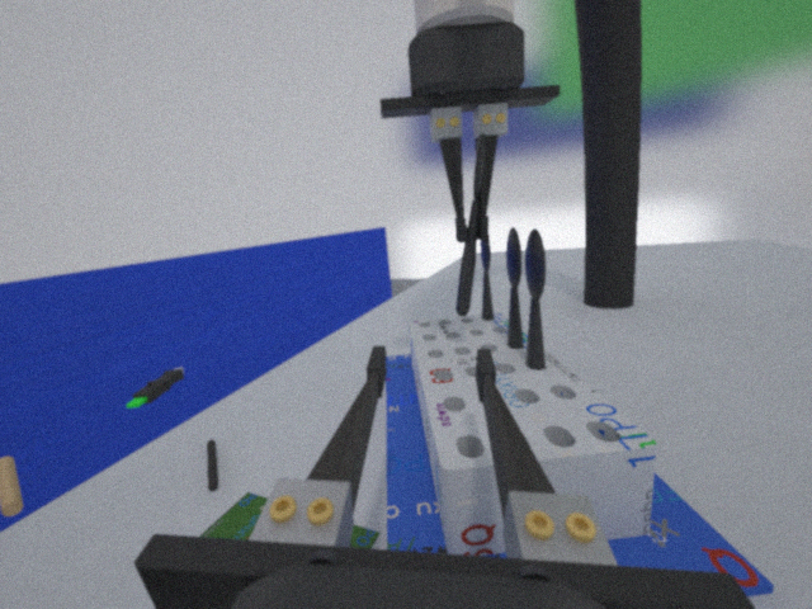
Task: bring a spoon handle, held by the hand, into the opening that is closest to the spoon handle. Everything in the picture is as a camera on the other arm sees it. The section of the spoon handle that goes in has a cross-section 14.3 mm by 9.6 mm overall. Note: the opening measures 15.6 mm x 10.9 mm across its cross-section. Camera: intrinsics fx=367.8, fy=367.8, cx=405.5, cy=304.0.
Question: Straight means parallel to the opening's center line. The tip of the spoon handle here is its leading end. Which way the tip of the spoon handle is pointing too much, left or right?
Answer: It points too much to the left.
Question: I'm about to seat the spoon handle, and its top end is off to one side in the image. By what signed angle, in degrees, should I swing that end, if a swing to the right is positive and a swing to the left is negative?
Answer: -9.4°
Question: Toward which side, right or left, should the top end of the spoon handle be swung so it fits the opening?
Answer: left
